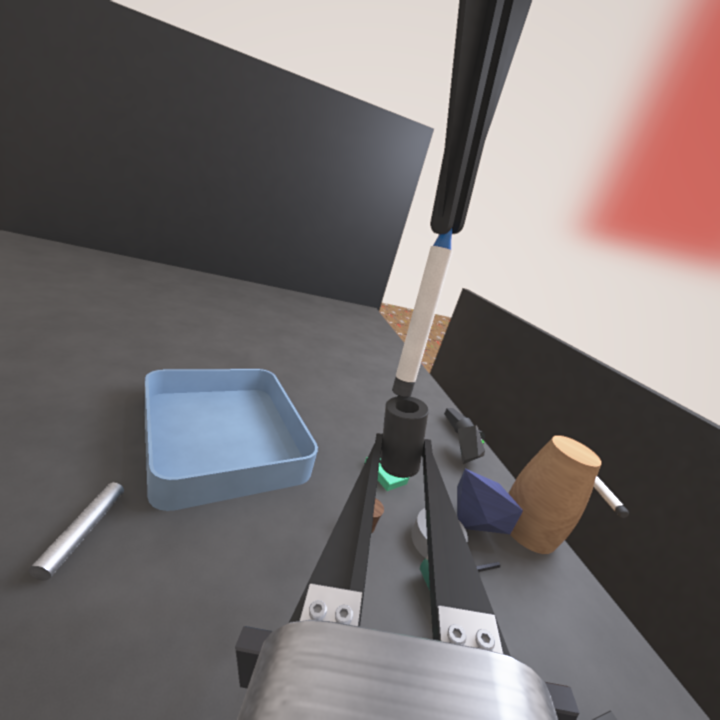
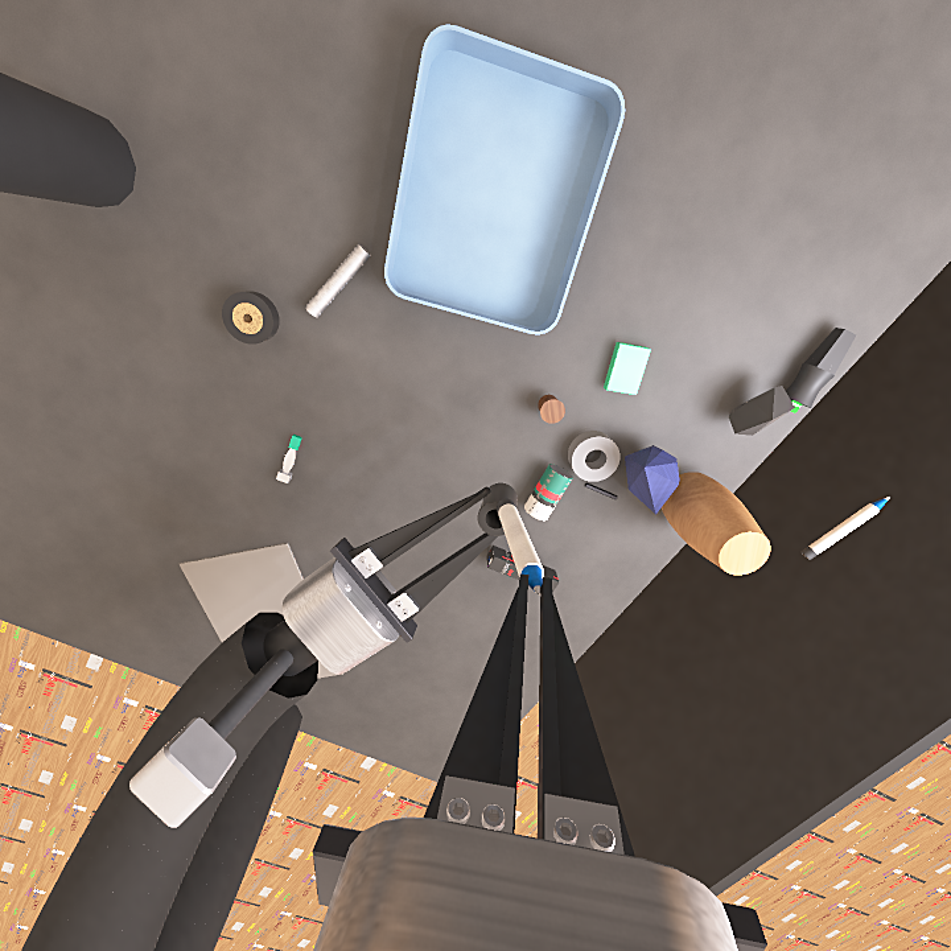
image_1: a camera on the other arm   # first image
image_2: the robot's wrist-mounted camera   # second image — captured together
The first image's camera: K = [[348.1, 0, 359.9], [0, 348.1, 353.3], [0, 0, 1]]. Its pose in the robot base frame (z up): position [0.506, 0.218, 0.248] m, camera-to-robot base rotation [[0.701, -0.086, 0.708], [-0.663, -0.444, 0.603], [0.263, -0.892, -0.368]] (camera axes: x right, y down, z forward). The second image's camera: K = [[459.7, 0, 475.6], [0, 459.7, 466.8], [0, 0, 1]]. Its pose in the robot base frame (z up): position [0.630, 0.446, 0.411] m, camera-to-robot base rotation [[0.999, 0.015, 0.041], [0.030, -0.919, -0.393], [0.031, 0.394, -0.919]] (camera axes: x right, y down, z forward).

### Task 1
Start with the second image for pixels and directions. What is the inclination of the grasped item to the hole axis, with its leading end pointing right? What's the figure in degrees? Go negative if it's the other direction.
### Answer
-12.4
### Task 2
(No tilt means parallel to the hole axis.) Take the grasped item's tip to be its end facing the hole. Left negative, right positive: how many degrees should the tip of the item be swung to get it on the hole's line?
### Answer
12.4°
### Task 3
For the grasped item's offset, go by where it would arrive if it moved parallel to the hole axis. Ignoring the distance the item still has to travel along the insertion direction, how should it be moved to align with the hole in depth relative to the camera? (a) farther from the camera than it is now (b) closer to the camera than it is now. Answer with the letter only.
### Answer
a
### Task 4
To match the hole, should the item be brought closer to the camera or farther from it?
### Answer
Farther
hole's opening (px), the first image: (407,406)
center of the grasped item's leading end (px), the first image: (401,393)
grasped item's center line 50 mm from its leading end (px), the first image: (425,308)
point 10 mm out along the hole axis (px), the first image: (409,390)
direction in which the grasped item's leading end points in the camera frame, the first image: [-0.22, 0.94, 0.26]
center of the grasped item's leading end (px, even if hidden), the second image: (505,506)
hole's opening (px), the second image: (495,519)
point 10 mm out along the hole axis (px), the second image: (494,525)
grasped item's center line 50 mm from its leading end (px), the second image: (519,542)
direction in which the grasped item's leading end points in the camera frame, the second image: [-0.08, -0.29, 0.95]
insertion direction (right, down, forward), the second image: [0.13, -0.26, 0.96]
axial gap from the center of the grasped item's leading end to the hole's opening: 1 mm
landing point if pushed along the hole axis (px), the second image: (505,505)
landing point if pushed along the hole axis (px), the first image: (400,396)
